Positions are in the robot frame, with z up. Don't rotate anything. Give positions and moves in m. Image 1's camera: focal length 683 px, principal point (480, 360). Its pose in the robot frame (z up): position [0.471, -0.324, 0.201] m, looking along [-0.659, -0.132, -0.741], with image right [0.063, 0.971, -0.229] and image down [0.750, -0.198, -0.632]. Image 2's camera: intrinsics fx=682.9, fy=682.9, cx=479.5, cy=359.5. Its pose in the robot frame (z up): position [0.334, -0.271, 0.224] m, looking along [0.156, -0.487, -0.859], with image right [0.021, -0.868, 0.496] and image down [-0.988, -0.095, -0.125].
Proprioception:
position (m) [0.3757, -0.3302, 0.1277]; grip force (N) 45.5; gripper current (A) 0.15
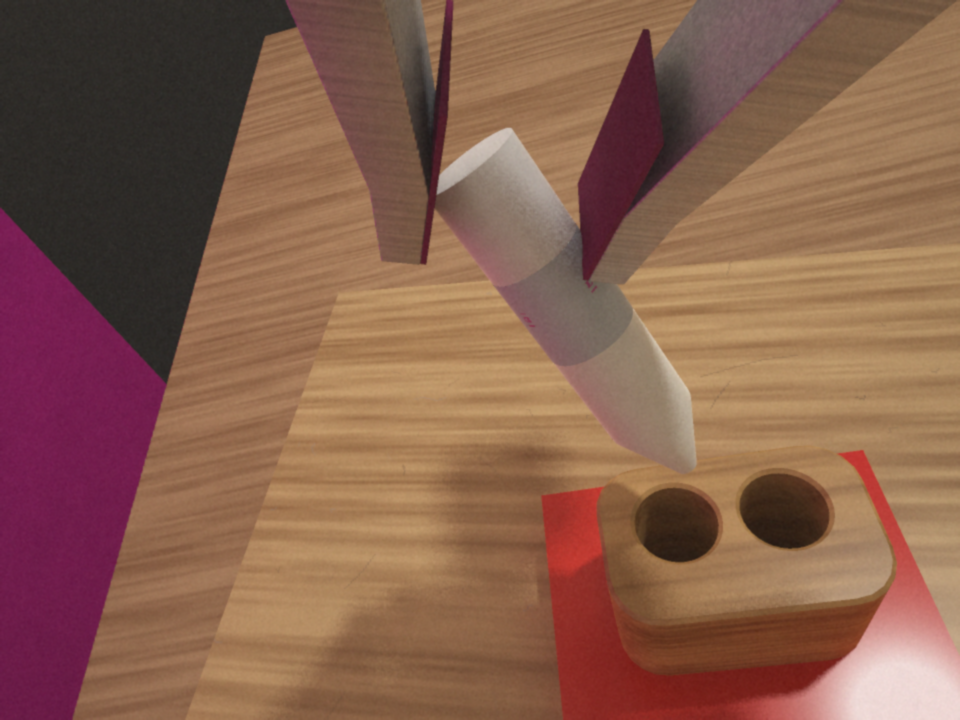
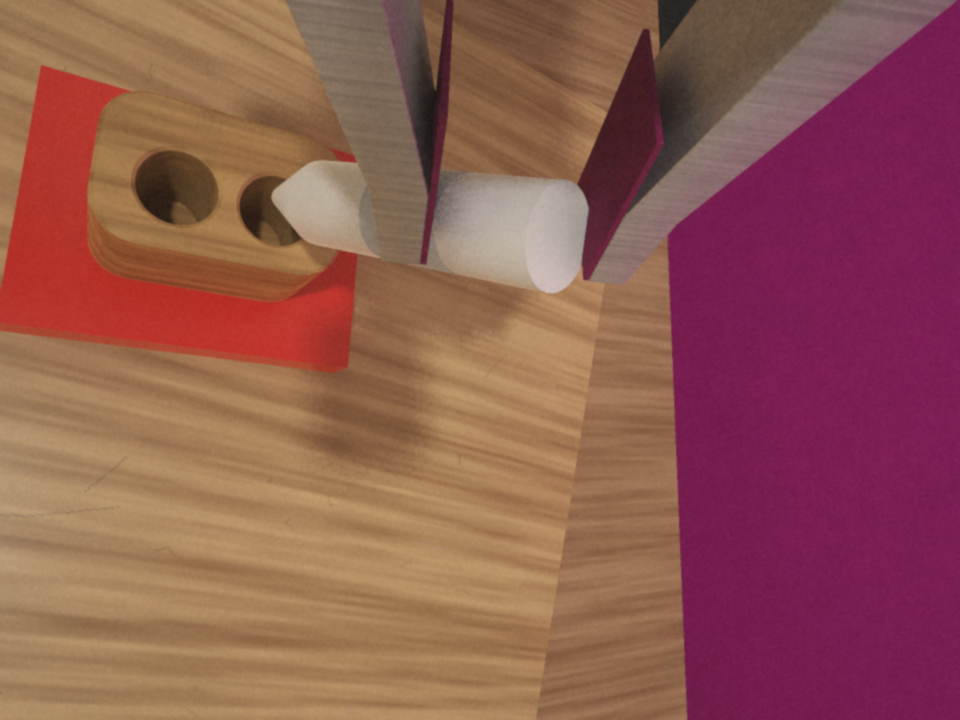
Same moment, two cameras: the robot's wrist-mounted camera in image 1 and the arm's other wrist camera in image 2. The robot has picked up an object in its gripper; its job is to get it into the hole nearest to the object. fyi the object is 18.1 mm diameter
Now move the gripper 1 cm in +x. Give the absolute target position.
[0.3857, -0.3302, 0.1277]

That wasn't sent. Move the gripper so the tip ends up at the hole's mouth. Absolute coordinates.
[0.3793, -0.3336, 0.1099]
